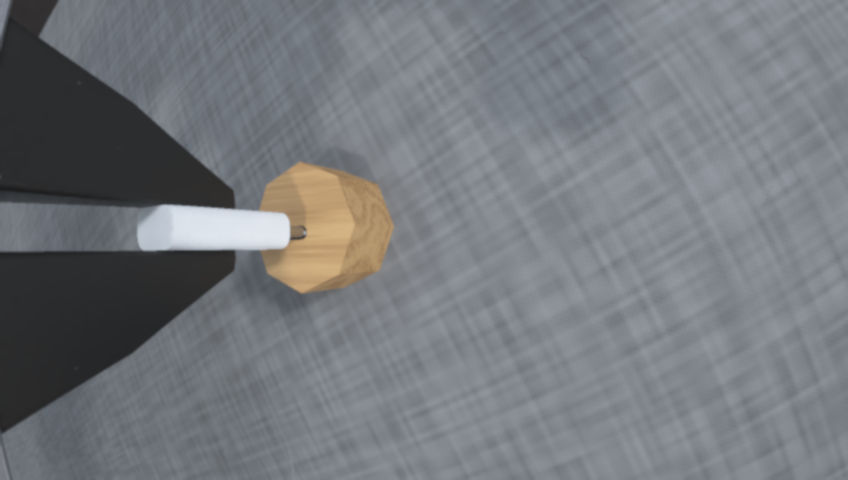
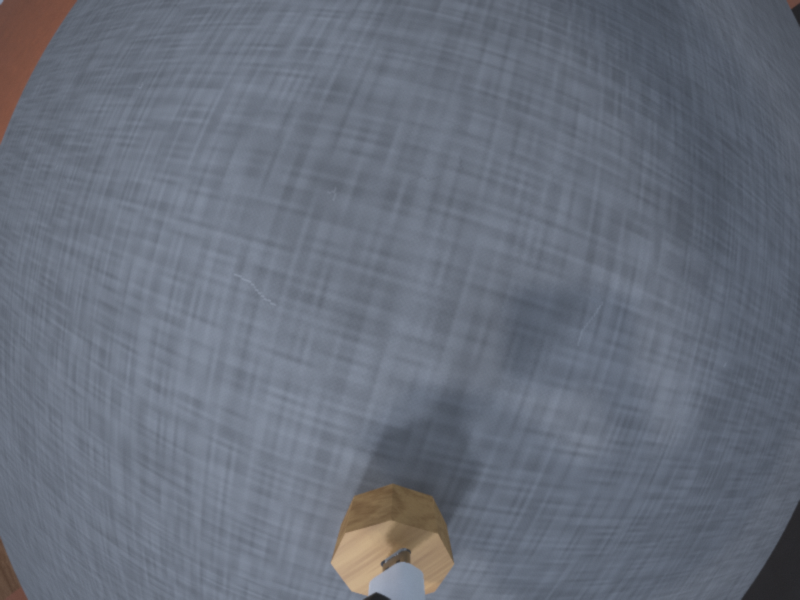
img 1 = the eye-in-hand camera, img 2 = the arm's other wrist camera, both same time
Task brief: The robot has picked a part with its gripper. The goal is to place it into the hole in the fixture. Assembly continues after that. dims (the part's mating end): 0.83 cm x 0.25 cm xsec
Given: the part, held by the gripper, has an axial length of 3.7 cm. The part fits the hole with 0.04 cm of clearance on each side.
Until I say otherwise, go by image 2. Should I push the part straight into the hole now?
Yes. It's lined up and straight, so slide it straight in.
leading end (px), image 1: [291, 232]
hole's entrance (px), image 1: [291, 233]
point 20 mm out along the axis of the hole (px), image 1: [227, 231]
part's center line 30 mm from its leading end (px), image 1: [187, 229]
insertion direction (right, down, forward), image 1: [0.43, 0.00, 0.90]
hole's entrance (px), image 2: [395, 558]
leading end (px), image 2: [396, 559]
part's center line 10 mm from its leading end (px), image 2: [396, 587]
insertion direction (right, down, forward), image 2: [0.01, 0.00, 1.00]
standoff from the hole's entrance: 0.2 mm
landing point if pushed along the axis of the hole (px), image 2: [396, 559]
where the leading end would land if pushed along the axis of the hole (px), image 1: [291, 232]
